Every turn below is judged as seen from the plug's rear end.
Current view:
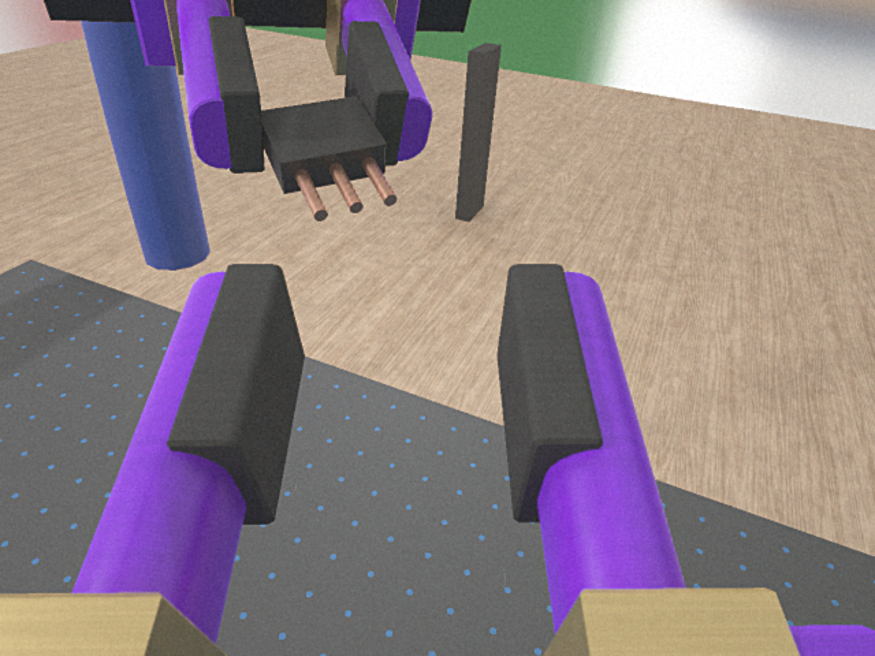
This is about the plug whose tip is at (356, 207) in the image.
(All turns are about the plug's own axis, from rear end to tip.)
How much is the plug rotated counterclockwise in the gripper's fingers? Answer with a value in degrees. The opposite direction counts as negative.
-4
